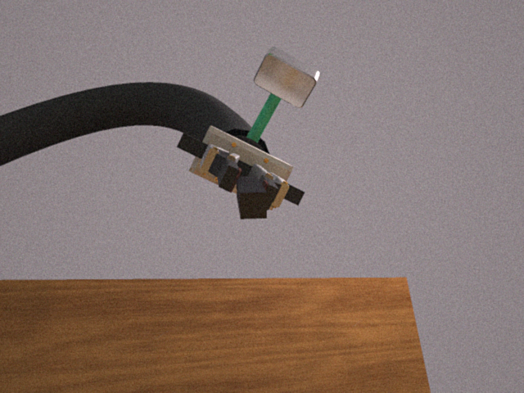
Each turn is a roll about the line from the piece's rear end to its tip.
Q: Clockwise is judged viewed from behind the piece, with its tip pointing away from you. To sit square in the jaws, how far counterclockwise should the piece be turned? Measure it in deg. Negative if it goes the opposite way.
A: 27

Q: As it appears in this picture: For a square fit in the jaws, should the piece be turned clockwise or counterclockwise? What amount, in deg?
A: clockwise, 27°

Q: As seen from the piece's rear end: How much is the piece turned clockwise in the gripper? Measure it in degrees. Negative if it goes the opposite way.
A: 27

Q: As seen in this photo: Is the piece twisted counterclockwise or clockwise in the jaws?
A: counterclockwise
